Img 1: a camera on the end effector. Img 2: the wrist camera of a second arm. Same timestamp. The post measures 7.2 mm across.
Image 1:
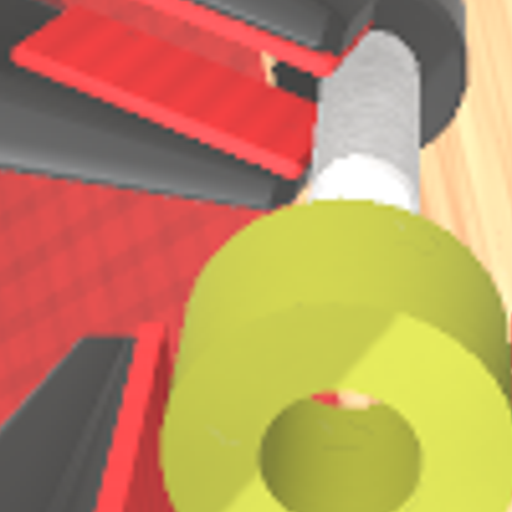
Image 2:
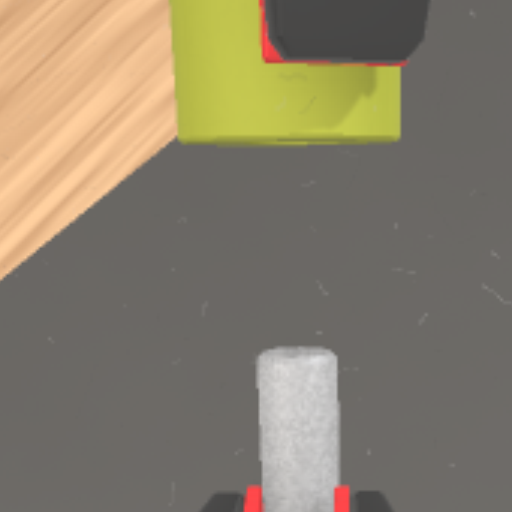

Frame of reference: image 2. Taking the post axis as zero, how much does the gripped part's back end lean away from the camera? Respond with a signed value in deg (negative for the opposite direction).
0
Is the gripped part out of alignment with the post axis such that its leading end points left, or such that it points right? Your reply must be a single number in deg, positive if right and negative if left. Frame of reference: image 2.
0
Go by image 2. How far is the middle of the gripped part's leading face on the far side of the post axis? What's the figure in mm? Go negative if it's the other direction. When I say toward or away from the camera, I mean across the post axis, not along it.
-1
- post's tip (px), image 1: [363, 211]
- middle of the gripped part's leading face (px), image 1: [347, 344]
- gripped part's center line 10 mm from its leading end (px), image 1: [342, 440]
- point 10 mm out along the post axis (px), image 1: [359, 285]
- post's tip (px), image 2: [296, 352]
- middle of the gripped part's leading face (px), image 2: [289, 142]
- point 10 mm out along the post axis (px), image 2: [293, 236]
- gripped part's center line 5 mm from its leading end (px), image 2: [287, 77]
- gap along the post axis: 18 mm
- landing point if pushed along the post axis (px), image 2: [296, 353]
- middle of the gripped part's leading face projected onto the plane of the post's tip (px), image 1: [355, 208]
